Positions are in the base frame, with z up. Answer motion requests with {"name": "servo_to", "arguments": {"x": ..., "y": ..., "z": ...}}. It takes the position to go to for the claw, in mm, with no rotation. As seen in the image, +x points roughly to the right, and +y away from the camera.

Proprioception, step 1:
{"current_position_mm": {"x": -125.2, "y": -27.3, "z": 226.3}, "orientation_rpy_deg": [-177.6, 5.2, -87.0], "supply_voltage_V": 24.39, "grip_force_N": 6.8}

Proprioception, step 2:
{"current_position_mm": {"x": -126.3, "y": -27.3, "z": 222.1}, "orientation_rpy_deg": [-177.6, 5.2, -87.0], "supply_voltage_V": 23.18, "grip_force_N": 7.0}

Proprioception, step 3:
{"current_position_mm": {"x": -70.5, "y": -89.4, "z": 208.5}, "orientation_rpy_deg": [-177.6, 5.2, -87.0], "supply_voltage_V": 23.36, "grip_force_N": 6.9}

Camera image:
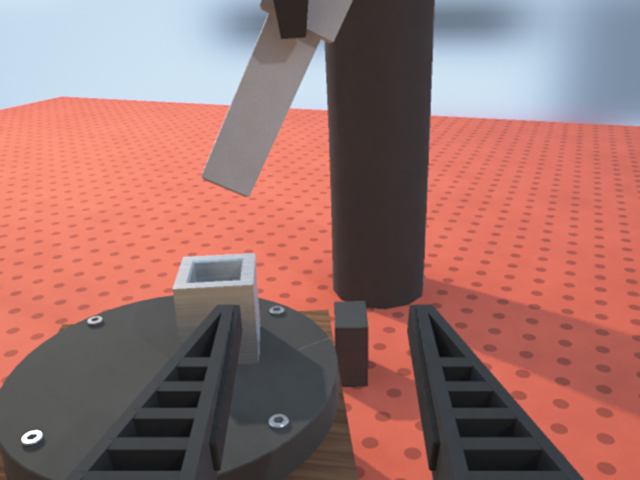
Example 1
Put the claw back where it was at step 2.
{"name": "servo_to", "arguments": {"x": -126.3, "y": -27.3, "z": 222.1}}
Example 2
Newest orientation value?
[-177.6, 5.2, -87.0]
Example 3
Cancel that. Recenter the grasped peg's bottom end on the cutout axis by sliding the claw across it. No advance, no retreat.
{"name": "servo_to", "arguments": {"x": -77.0, "y": -89.9, "z": 208.5}}
